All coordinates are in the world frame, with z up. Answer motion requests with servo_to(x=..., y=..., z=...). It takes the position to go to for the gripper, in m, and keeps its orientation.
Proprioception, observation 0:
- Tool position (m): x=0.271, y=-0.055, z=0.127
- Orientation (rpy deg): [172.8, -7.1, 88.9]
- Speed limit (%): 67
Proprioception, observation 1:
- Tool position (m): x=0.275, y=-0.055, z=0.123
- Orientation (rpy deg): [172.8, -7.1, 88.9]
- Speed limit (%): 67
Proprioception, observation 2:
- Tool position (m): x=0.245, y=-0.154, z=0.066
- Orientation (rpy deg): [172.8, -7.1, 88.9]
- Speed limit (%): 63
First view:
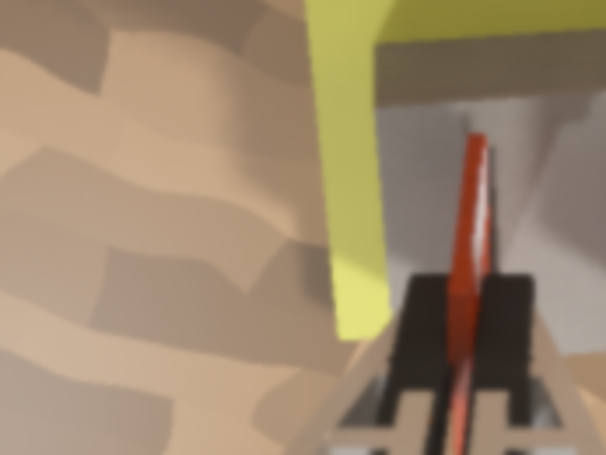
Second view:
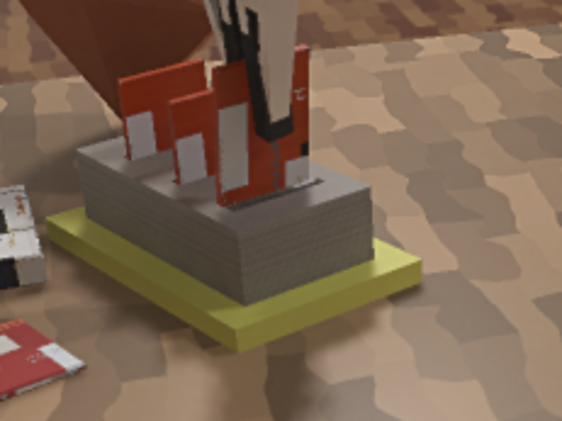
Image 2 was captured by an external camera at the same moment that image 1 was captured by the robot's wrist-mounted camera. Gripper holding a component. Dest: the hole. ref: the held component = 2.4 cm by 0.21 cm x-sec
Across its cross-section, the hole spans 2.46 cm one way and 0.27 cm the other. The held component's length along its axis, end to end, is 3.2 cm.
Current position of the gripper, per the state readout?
x=0.245, y=-0.154, z=0.066

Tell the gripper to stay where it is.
servo_to(x=0.245, y=-0.154, z=0.066)

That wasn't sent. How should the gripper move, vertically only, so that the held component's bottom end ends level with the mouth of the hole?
servo_to(x=0.245, y=-0.154, z=0.065)
